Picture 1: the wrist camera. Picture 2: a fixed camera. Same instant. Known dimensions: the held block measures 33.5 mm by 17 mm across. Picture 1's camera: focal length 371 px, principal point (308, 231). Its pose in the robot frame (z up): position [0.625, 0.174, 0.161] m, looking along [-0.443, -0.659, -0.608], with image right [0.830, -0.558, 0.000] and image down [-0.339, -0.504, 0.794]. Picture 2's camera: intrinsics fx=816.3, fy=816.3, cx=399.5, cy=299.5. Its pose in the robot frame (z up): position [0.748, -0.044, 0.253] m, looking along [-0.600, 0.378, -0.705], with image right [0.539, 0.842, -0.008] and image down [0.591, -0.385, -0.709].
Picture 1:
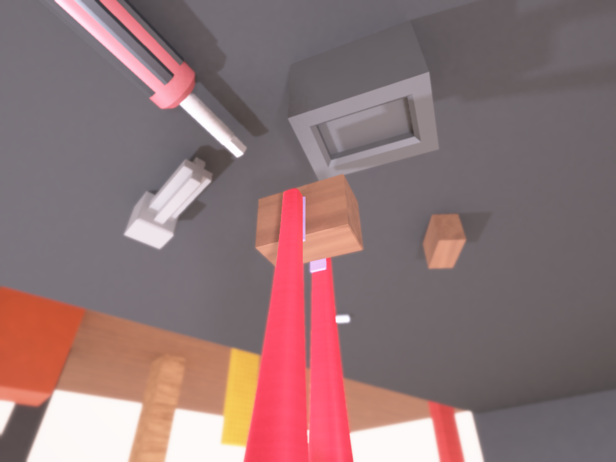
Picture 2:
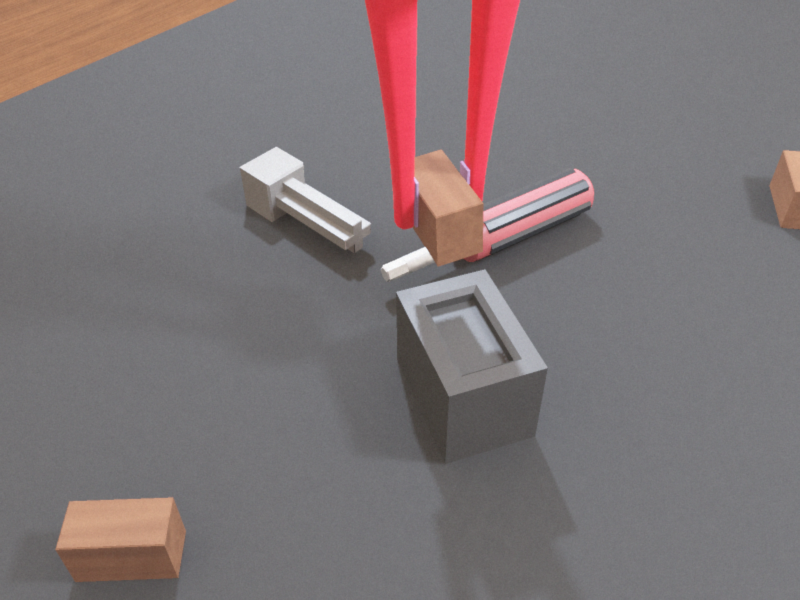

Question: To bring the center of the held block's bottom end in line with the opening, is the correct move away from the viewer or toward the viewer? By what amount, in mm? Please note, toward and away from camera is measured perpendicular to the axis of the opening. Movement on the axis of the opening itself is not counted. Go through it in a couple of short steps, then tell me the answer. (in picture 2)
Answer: Picture 2: leading end at (440, 231), opening at (468, 328)
Picture 1: leading end at (308, 199), opening at (366, 134)
Let g be the gap along the axis, d the offset away from picture 2's camera, and s the offset to the right in picture 2
s ≈ -11.8 mm
In picture 2 it looks 33.7 mm out along the axis: 0.69 g + 0.73 d + 0.02 s = 33.7
In picture 1 it looks -25.0 mm across the axis (right is positive): -0.95 d + 0.3 s = -25.0
Solving: g = 25.3 mm, d = 22.6 mm
Answer: toward, 22.6 mm

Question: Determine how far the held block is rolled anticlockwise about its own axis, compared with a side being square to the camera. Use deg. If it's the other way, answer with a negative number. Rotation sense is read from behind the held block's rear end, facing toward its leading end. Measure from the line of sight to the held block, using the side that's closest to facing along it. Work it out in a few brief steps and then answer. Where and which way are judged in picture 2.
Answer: Across its leading end, its midline runs from (418, 238) to (462, 224)
Square to the camera, that would run from (416, 232) to (464, 230)
So it's rolled about 23° anticlockwise
Answer: 23

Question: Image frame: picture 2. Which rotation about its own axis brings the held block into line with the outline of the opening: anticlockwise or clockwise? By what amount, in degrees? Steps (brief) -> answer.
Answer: Across its leading end, its midline runs from (418, 238) to (462, 224)
Matched to the opening, that would run from (418, 237) to (462, 224)
So it's rolled about 2° anticlockwise
Answer: clockwise, 2°

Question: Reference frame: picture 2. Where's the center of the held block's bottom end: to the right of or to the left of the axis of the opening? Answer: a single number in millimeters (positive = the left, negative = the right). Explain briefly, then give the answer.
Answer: Leading end at (440, 231), opening at (468, 328)
Gap along the axis ≈ 25.7 mm
Pushed straight in, it lands at (438, 283)
Its miss has a component of 32.0 px to the left
Scale that way ≈ 2.72 px/mm
Offset = 32.0 / 2.72 = 11.8 mm
Answer: 11.8

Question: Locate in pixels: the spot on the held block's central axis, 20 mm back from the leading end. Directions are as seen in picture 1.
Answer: (309, 244)

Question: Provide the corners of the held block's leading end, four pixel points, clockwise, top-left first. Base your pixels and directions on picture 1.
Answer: (258, 198), (343, 172), (357, 200), (279, 222)

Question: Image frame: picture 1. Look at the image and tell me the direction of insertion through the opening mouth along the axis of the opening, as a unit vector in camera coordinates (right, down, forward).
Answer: [0.00, -0.79, 0.61]

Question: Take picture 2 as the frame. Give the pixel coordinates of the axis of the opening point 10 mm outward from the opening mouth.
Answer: (469, 308)

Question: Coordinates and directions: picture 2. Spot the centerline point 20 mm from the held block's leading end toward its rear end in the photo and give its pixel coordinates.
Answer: (438, 186)

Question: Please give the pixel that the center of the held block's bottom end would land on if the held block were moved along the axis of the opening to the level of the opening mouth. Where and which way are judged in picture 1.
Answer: (308, 154)

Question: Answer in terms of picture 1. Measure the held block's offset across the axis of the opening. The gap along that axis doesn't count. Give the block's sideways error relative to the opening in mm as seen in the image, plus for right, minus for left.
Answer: -24.2 mm

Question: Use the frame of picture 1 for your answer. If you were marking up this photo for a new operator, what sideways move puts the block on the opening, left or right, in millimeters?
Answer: Right, 24.2 mm
